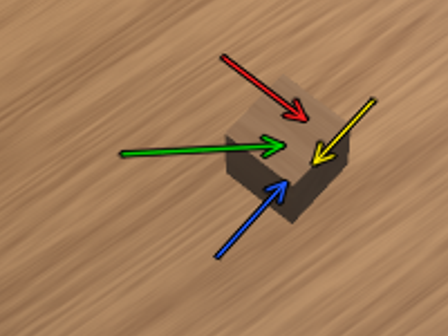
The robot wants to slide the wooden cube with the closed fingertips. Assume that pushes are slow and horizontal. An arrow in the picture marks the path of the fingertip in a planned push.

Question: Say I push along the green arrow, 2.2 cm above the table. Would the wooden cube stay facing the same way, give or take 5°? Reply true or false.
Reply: true
